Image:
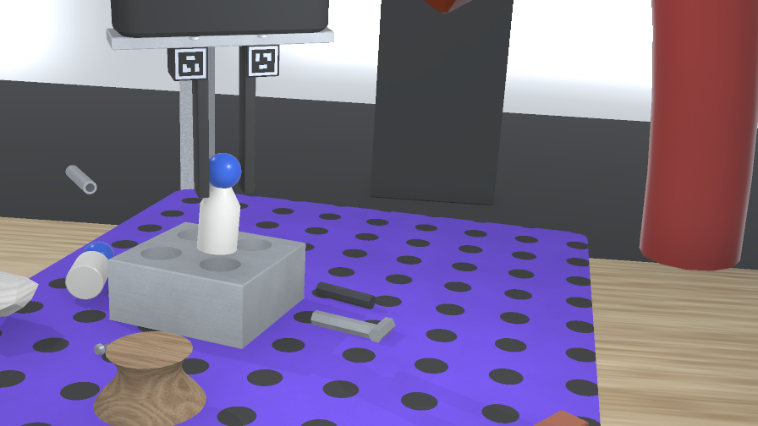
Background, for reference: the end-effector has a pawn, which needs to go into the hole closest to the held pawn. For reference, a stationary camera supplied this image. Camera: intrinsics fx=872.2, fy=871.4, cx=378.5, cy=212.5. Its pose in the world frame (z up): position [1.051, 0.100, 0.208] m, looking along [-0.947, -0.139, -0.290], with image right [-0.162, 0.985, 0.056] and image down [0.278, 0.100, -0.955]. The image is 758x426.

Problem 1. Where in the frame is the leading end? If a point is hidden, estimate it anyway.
[216, 249]
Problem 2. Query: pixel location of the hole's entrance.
[220, 264]
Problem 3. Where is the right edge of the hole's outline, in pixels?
[241, 264]
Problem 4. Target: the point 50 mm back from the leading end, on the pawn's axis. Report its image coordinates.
[223, 161]
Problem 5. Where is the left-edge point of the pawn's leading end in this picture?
[197, 247]
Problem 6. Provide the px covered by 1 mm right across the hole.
1.8
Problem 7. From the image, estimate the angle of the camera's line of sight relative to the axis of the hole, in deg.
69 degrees
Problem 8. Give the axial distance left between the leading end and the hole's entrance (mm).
8 mm
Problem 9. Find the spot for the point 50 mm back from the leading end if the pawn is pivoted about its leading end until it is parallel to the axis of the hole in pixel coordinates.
[216, 161]
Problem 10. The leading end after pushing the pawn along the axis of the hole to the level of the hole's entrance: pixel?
[216, 263]
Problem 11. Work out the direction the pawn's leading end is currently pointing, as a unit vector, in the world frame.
[0.03, -0.07, -1.00]
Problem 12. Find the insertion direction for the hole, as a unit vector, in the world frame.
[0.00, 0.00, -1.00]
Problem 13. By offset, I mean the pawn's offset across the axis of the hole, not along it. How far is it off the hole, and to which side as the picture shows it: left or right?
2 mm to the left
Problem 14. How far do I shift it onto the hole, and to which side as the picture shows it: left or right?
2 mm to the right
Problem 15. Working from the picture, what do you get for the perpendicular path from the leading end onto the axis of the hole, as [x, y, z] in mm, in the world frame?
[0.6, 2.2, 0.0]
